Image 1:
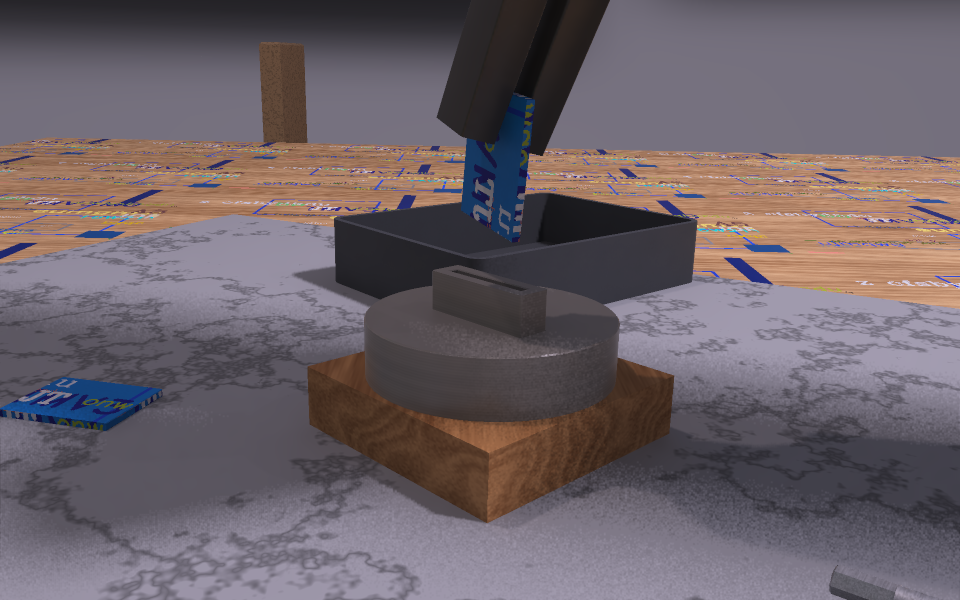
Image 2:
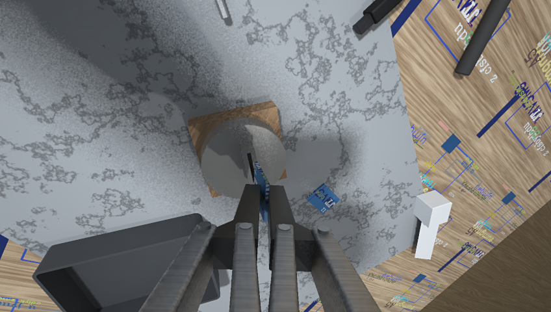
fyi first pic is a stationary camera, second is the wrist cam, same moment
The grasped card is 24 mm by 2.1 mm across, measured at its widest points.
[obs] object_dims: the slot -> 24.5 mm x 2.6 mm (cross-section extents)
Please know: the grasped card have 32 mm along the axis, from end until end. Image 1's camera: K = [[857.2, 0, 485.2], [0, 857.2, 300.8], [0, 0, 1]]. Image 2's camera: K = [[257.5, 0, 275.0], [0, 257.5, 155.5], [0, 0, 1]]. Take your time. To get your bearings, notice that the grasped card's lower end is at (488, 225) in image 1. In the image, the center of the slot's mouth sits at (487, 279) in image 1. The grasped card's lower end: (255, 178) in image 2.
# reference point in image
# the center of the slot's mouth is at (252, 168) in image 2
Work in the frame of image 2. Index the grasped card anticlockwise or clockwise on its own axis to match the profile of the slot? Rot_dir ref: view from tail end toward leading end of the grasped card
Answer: anticlockwise

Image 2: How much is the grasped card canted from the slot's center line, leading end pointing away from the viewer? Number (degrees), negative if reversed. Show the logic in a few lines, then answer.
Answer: Leading end at (255, 178)
30 mm back along its center line: (265, 201)
If it were straight, that would be at (265, 207)
The difference has a component of 5.4 px toward the viewer
At about 1.36 px/mm, that's 5.4 / 1.36 = 4.0 mm
Its tail end leans asin(4.0 / 30) = 8° that way, so its leading end points away from the viewer
Final answer: 8
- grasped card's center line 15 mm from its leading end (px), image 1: (494, 163)
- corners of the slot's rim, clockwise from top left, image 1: (449, 270), (457, 269), (528, 288), (521, 290)
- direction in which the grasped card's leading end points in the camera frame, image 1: [-0.09, 0.92, 0.39]
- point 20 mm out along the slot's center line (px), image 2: (257, 184)
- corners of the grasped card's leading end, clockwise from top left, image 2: (254, 161), (257, 161), (256, 194), (253, 194)
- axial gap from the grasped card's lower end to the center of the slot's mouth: 13.1 mm
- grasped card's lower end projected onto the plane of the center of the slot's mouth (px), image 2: (251, 168)
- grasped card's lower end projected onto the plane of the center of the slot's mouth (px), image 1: (487, 279)
